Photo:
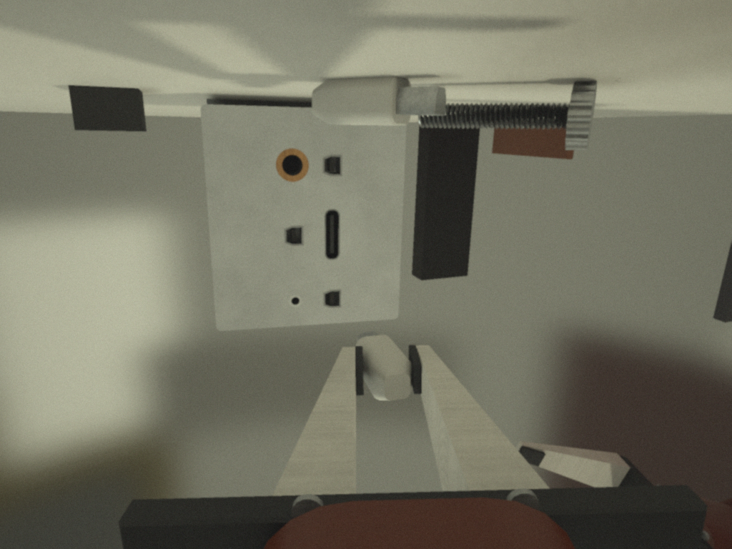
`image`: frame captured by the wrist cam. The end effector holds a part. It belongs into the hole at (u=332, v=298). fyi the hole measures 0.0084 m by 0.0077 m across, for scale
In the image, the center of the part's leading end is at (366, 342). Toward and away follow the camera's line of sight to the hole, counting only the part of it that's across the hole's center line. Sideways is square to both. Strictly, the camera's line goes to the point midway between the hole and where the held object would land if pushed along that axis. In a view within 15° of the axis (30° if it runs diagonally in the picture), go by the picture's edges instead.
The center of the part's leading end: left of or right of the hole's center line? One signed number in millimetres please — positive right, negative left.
4.5
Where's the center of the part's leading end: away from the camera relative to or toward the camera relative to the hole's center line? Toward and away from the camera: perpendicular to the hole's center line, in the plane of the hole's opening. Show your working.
Tip at (366, 342), hole at (332, 298)
Gap along the axis ≈ 75.8 mm
Pushed straight in, it lands at (333, 283)
Its miss has a component of 13.5 px toward the camera
Scale that way ≈ 1.76 px/mm
Offset = 13.5 / 1.76 = 7.7 mm
Final answer: toward
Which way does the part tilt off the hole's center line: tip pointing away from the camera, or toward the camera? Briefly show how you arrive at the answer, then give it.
If it were straight, the part would be seen about 28° from end-on
It's seen about 23° from end-on
Its tail end leans 28 - 23 = 5° toward the camera, so its tip points away from the camera
Final answer: away
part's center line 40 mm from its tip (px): (396, 385)
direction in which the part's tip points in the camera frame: [-0.22, -0.19, 0.96]
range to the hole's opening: 25.7 cm
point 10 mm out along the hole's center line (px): (335, 305)
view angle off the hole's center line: 21°
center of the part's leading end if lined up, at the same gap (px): (364, 363)
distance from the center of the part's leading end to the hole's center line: 8.9 mm
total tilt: 5°
